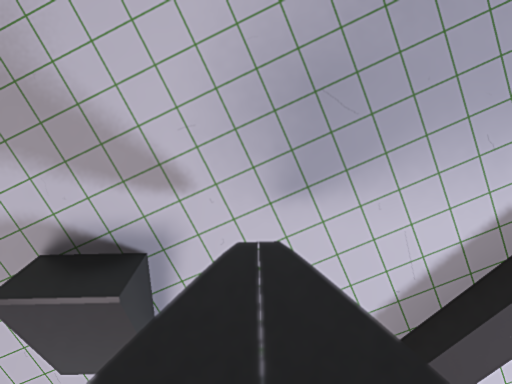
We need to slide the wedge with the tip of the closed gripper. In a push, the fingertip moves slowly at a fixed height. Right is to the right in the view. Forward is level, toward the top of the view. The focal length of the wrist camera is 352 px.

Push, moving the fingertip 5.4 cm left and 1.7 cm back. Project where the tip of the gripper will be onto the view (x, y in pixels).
[93, 295]

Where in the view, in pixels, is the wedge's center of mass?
[89, 314]

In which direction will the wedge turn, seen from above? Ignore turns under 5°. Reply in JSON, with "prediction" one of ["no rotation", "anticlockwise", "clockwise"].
{"prediction": "anticlockwise"}

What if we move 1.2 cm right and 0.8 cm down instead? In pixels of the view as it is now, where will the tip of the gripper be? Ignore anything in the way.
[294, 236]

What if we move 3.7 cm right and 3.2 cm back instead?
[365, 331]

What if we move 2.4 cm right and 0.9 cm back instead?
[332, 272]

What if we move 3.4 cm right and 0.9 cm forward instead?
[367, 221]
